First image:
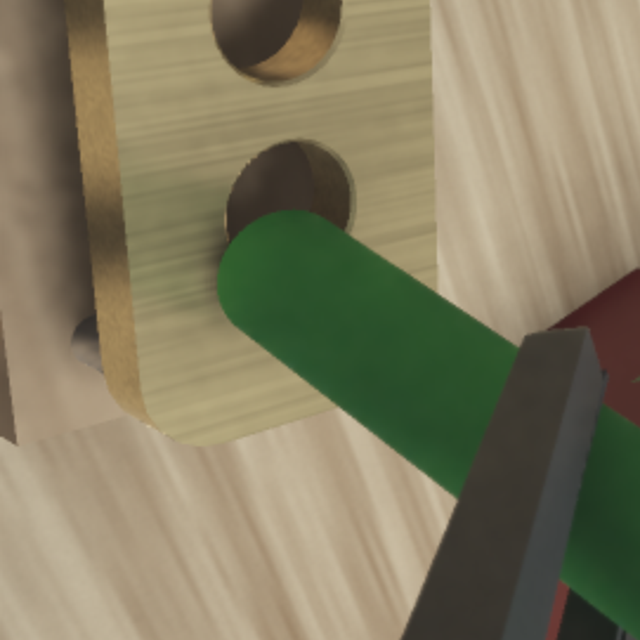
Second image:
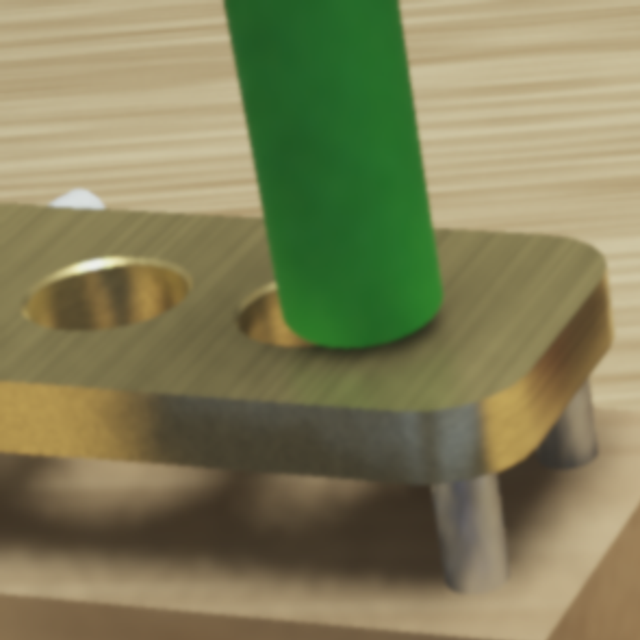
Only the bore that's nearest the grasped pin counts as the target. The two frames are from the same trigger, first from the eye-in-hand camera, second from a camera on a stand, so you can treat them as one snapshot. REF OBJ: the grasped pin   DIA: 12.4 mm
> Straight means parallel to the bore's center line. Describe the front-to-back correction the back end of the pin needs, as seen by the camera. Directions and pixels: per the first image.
Leaning away from the camera
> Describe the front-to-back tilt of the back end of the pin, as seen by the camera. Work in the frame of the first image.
Leaning toward the camera
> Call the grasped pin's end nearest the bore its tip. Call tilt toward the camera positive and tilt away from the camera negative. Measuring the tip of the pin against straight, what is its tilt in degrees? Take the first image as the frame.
-5.0°
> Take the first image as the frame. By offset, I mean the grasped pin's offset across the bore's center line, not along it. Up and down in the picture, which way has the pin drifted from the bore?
Down
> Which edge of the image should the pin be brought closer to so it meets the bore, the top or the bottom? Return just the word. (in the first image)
top
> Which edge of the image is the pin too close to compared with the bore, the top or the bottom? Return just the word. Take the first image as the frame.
bottom
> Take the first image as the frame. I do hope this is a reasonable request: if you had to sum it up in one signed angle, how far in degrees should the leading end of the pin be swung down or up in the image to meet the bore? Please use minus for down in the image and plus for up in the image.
-6.6°
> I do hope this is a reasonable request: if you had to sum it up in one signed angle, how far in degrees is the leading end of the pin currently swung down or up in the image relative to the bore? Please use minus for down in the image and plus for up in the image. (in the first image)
+6.6°
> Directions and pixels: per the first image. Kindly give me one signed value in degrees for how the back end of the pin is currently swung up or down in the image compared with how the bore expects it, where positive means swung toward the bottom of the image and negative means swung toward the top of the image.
+6.6°
